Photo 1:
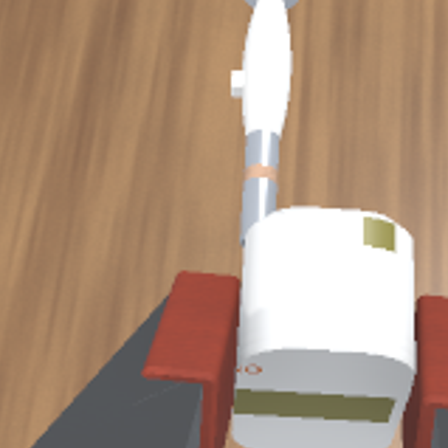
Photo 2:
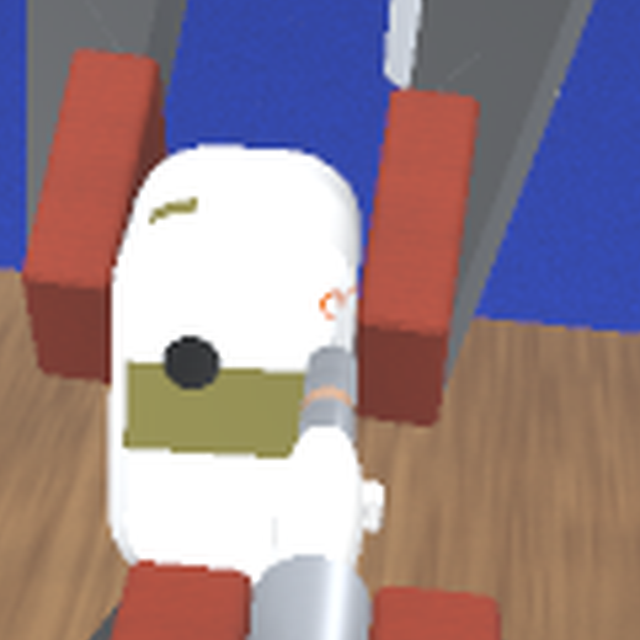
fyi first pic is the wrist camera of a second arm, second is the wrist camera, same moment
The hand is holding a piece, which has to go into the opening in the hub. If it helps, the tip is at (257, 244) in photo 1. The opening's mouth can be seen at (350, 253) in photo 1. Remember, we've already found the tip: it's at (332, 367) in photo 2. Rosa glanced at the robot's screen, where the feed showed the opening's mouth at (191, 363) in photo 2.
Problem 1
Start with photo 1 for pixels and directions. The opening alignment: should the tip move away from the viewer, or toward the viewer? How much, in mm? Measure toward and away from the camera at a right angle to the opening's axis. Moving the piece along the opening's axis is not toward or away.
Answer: away, 1.0 mm

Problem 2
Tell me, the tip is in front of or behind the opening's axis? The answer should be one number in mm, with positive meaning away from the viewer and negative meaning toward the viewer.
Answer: -1.0

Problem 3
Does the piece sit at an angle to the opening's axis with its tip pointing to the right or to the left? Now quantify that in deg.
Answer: 0°

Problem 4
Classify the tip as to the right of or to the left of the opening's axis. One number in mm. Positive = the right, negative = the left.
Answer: -10.7

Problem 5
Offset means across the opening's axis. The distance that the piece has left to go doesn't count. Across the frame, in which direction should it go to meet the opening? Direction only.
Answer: right
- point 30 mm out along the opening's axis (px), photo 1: (353, 40)
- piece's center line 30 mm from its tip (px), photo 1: (268, 32)
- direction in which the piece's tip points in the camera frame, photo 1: [-0.04, 0.84, -0.54]
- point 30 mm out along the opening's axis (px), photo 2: (150, 552)
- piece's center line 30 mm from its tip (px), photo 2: (315, 559)
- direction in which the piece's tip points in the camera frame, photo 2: [0.08, -0.37, 0.92]
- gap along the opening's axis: 0.2 mm
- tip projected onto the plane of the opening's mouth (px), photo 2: (332, 367)
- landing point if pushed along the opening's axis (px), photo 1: (256, 245)

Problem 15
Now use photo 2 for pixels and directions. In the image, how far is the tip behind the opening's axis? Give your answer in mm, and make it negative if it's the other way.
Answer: -1.5

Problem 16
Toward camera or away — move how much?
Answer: 1.5 mm away from the camera.
